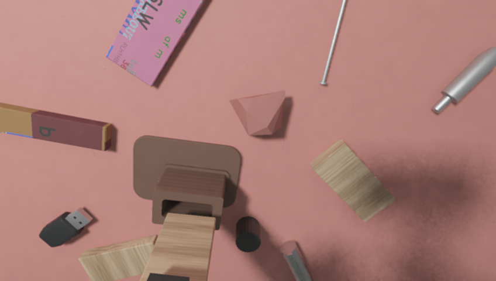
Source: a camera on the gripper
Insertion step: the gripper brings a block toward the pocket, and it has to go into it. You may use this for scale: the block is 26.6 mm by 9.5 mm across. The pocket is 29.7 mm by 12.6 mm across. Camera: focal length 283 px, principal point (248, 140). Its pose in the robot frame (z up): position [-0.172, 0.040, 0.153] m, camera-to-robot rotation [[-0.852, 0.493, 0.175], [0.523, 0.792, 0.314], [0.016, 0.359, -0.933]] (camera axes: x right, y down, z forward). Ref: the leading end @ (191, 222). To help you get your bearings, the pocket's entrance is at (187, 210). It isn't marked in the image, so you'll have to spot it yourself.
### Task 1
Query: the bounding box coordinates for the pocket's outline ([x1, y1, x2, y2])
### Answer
[161, 198, 213, 222]

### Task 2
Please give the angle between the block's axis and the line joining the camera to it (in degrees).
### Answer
38°

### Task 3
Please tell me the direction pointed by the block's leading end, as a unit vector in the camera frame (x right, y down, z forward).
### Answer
[-0.02, -0.36, 0.93]

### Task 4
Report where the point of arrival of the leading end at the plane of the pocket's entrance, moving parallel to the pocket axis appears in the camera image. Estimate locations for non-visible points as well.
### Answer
(194, 211)

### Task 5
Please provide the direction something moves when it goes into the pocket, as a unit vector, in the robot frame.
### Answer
[0.00, 0.00, -1.00]

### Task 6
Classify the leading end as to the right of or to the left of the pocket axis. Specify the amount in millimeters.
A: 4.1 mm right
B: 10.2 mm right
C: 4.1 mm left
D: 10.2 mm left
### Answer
A

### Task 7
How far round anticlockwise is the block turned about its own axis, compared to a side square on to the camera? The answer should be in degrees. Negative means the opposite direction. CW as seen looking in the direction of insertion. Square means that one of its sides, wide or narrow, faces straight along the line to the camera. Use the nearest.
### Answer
+9

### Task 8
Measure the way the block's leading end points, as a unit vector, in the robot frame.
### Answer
[0.00, 0.00, -1.00]

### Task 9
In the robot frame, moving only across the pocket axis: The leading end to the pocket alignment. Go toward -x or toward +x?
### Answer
+x

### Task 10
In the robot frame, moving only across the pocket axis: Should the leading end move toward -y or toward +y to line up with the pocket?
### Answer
-y

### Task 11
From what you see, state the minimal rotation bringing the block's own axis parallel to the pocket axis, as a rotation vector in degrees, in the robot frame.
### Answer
[0, 0, 0]
